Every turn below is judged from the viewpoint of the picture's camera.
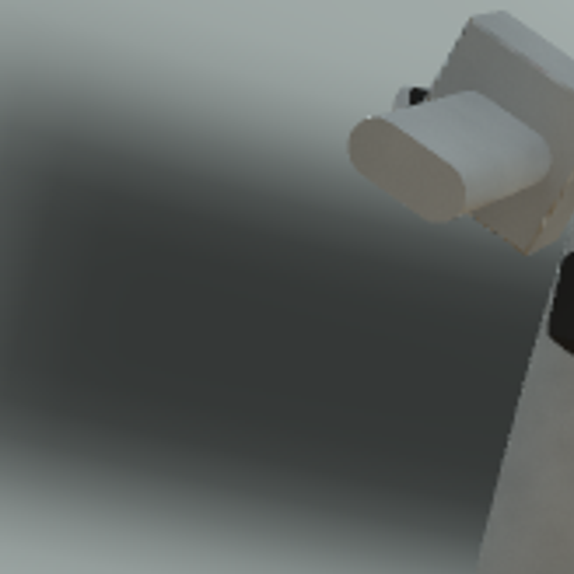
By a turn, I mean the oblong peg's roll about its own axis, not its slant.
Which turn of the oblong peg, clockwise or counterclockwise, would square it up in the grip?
counterclockwise
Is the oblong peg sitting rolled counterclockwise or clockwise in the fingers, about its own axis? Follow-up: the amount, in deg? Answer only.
26° clockwise
